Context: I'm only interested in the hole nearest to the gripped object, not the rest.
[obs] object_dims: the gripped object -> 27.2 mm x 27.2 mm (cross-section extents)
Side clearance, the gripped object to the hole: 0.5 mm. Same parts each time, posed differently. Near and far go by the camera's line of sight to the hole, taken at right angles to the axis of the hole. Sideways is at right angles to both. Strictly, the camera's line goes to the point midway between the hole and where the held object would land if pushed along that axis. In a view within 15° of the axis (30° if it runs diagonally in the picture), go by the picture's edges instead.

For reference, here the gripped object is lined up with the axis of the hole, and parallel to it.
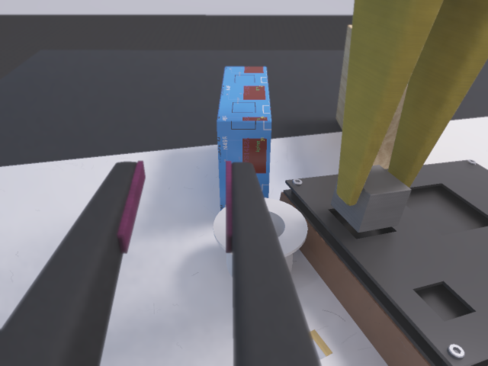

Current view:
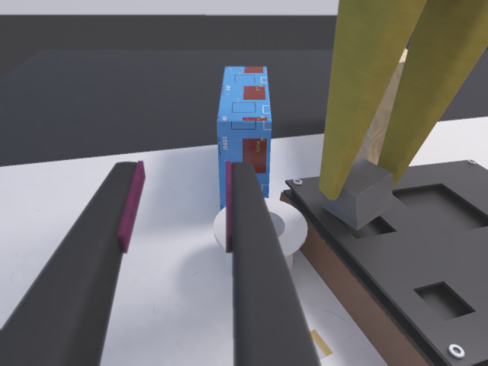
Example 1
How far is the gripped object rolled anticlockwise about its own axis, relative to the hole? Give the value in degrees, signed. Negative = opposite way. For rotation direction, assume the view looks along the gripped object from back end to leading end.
11
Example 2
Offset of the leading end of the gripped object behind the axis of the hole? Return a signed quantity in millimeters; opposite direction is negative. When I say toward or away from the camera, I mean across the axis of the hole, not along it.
3

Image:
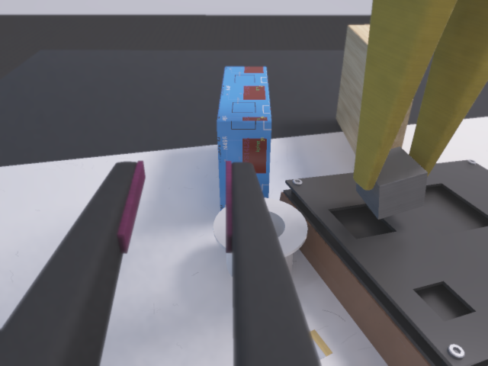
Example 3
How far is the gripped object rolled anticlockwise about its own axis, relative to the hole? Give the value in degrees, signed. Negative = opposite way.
-9
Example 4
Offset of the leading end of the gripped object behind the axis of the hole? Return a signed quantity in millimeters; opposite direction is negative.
14

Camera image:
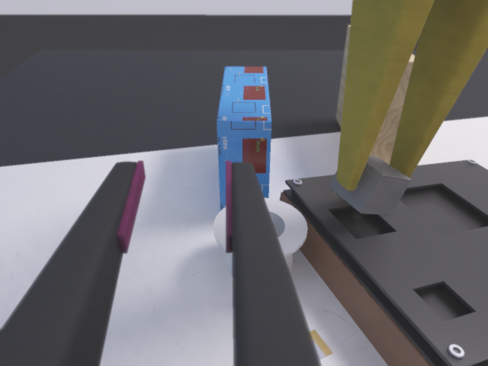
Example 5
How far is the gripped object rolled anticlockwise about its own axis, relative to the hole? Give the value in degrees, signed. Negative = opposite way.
7
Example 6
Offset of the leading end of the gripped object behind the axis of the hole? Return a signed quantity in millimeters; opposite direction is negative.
5

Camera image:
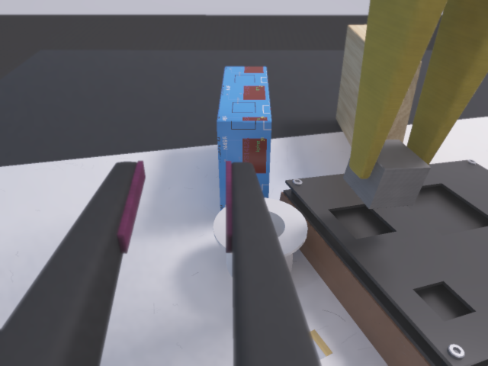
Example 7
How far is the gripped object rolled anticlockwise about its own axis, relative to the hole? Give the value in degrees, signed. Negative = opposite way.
-5
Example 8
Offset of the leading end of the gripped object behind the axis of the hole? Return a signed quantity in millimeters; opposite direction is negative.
-4

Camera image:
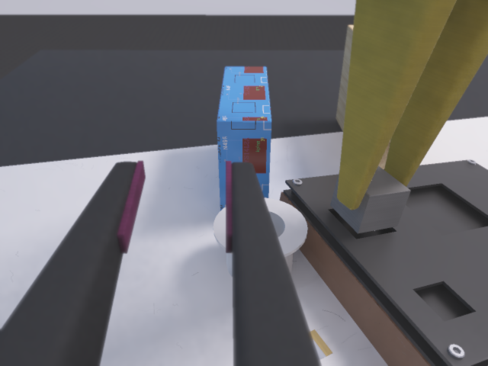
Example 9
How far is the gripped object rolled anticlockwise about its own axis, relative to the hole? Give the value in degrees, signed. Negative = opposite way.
0
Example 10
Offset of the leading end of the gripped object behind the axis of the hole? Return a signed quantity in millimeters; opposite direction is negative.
0

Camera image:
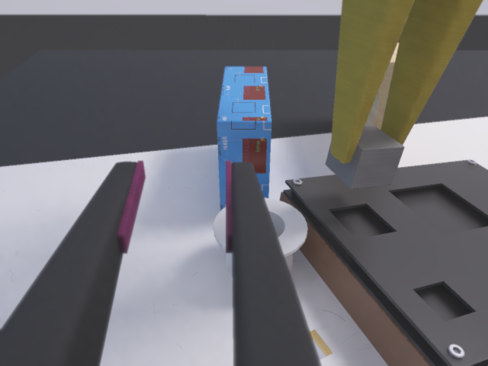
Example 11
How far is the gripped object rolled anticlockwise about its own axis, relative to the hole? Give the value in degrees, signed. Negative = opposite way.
-2
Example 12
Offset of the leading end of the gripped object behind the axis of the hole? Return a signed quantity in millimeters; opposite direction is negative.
10

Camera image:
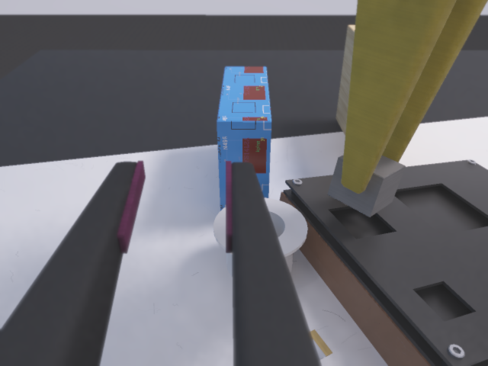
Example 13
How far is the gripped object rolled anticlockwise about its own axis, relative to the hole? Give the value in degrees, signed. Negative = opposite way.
24
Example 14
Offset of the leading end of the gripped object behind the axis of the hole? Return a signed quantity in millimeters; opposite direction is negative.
4
